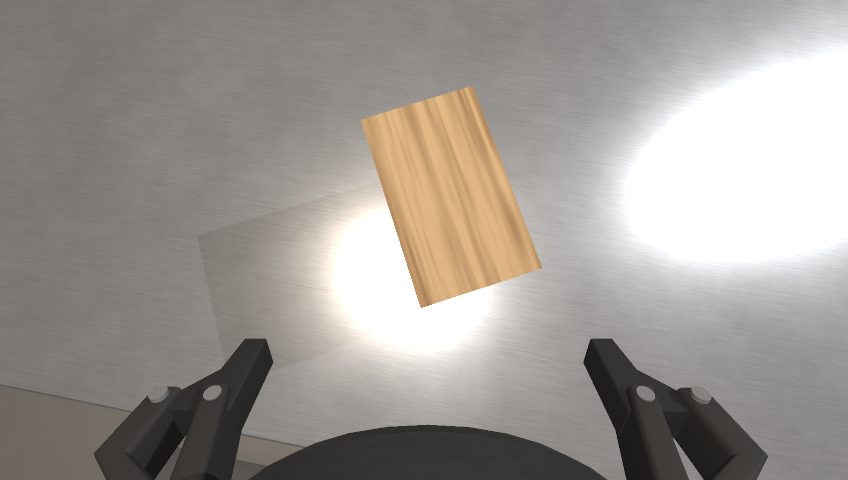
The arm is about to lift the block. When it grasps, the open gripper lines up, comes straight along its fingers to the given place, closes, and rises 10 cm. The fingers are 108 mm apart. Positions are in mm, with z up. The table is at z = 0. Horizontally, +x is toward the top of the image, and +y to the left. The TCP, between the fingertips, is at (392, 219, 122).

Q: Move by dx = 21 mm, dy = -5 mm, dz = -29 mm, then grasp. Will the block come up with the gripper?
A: No

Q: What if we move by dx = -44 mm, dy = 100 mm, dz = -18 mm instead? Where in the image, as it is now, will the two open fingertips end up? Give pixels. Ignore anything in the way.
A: (14, 467) and (303, 468)

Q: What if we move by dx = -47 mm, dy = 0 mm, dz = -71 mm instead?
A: (322, 427) and (533, 428)

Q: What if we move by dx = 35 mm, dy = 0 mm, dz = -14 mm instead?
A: (291, 254) and (563, 253)

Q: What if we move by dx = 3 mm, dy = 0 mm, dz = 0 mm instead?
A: (270, 343) and (585, 343)

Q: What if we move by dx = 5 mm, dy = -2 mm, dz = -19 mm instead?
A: (297, 332) and (570, 332)

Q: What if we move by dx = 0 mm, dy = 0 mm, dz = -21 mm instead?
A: (291, 344) and (562, 344)

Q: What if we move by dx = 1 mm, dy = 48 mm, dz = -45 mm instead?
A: (208, 335) and (439, 335)

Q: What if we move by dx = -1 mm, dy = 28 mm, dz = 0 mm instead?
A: (189, 352) and (504, 352)
